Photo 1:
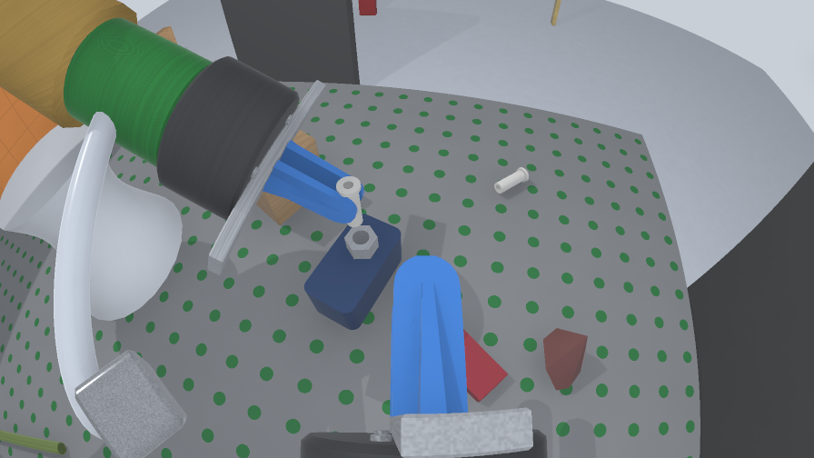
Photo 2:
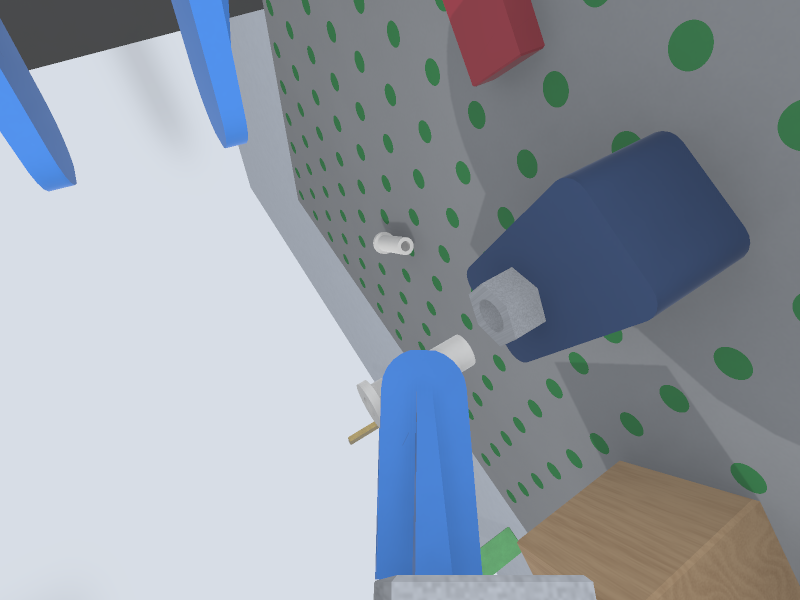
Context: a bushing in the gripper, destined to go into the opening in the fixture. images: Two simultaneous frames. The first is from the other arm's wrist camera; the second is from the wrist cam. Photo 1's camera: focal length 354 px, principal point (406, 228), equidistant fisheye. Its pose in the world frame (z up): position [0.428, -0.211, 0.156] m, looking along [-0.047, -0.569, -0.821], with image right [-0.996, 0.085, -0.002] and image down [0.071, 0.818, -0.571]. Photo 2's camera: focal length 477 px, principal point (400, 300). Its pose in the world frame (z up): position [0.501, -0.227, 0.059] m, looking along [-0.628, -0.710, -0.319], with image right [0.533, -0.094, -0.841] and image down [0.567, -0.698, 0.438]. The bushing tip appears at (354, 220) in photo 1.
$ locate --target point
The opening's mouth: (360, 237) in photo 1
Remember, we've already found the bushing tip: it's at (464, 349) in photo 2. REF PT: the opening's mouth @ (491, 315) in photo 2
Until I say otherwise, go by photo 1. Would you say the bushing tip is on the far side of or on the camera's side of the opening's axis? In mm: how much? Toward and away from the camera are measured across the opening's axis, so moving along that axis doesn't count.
Far side, 4 mm
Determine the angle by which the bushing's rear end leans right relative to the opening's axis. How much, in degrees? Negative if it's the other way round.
+0.7
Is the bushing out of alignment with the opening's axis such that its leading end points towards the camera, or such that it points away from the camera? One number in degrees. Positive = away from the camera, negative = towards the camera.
-1.0
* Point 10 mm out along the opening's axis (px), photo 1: (358, 226)
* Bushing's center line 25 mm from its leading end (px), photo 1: (348, 186)
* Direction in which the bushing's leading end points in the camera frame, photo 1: [0.00, 0.59, 0.81]
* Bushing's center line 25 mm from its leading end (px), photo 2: (373, 404)
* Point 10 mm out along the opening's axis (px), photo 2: (457, 335)
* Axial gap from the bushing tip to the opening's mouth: 9 mm
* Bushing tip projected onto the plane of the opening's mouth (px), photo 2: (495, 331)
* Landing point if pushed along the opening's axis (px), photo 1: (356, 231)
